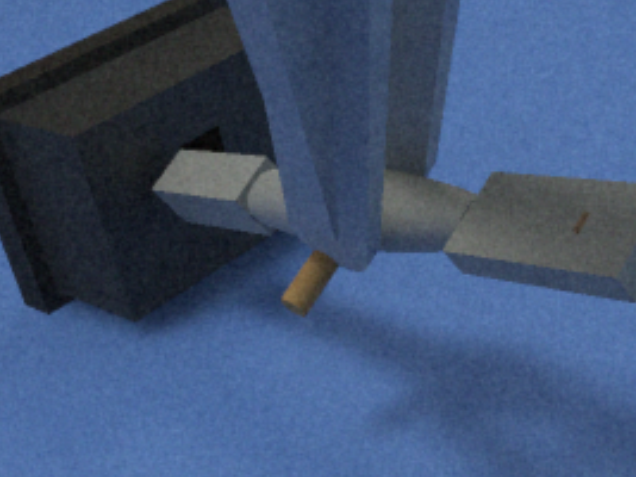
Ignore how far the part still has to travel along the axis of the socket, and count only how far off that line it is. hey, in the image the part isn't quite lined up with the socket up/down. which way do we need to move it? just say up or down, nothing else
up
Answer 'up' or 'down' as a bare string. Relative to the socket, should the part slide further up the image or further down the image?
up
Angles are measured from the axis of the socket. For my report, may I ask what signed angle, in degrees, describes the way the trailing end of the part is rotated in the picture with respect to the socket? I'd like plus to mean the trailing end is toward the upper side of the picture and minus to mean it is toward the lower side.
+4°
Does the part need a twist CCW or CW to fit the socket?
It needs a 26° twist CW.
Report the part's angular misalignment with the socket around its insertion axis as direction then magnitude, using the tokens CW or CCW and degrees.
CCW 26
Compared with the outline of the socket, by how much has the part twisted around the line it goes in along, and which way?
Anticlockwise, 26°.
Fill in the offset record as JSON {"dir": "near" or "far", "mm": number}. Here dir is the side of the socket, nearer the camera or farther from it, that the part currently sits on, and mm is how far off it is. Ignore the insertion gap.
{"dir": "near", "mm": 5}
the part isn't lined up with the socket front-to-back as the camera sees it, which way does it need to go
back, away from the camera
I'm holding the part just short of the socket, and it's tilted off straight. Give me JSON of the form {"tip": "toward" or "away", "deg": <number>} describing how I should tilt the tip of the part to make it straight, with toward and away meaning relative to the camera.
{"tip": "toward", "deg": 9}
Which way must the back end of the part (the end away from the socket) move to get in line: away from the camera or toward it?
Away from the camera
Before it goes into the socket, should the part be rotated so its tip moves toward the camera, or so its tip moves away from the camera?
It should be rotated so its tip moves toward the camera.
